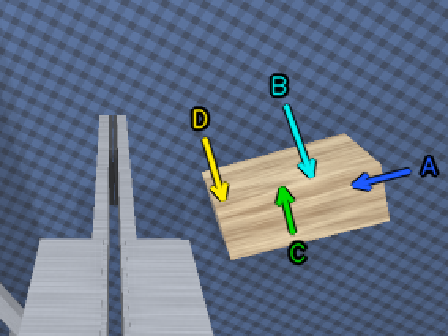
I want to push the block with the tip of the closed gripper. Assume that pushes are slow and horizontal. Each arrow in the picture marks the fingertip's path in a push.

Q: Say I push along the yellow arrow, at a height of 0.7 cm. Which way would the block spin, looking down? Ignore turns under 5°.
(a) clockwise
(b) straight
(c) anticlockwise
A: c
